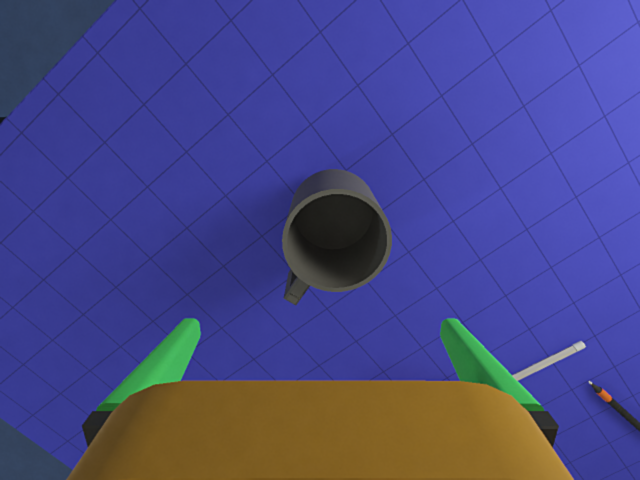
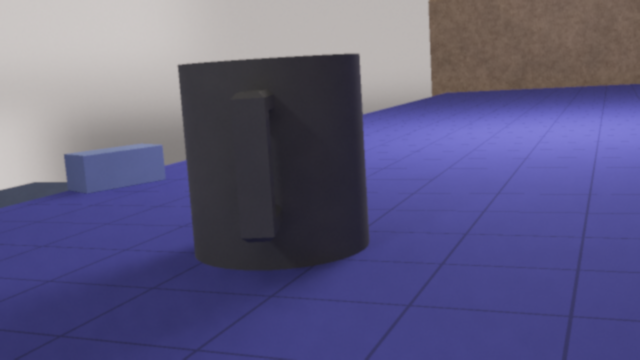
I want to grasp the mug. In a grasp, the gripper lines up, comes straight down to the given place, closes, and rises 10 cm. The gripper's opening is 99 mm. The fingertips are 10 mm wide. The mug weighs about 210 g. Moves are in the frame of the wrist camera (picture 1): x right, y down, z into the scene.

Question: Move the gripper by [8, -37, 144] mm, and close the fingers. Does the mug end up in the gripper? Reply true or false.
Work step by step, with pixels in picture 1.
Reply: Open fingertips: [268, 239] and [393, 239]
Their height above the table: 57 mm
Way in: clear.
The fingers overlap it by 27 mm from their tips.
Width at the pads: 78 mm
Once gripped, the pads press on it about 10° from head-on.
Weight: about 210 g
Center of mass: [330, 228], 4 mm horizontally from the middle of where it's gripped
The pads can hold that.
Answer: true
